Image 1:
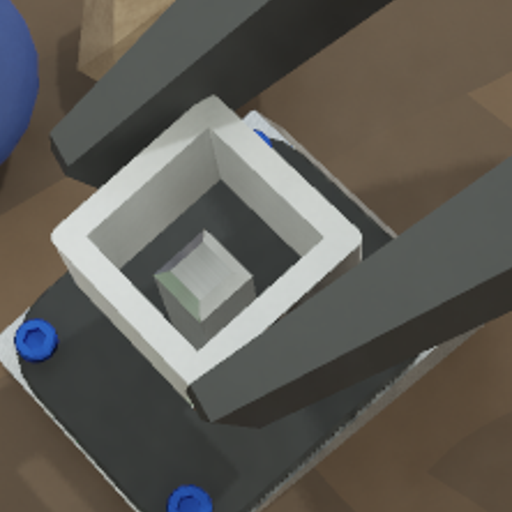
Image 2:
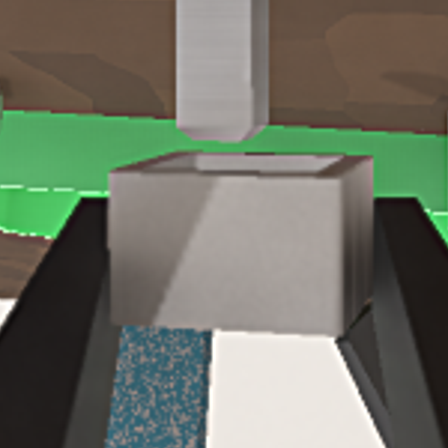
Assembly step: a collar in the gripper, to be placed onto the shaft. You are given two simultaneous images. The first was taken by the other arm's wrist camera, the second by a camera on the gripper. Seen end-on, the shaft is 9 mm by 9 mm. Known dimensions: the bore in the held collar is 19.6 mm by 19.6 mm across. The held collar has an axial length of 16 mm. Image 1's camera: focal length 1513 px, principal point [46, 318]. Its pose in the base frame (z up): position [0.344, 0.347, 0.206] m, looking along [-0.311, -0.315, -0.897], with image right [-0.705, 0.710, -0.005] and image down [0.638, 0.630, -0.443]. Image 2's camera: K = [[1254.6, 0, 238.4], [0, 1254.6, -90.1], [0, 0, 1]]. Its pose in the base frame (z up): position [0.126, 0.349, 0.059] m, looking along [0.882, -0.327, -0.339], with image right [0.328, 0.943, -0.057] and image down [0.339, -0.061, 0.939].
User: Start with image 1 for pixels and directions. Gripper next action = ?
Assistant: It's lined up and straight, so guide it straight on.

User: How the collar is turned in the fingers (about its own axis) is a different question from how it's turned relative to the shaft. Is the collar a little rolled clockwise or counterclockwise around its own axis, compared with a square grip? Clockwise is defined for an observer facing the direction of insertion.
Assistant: counterclockwise
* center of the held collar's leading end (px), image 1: [215, 281]
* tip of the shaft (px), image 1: [201, 271]
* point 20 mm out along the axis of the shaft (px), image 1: [185, 215]
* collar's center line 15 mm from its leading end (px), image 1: [204, 241]
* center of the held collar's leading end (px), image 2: [248, 162]
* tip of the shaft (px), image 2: [223, 139]
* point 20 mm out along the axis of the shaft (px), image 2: [223, 313]
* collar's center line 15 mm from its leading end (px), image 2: [248, 293]
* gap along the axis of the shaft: 2.6 mm
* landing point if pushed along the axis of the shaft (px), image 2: [248, 139]
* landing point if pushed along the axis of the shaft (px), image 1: [217, 287]

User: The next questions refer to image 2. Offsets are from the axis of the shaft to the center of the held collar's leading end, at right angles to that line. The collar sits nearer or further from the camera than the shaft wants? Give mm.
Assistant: Nearer, 0.7 mm.
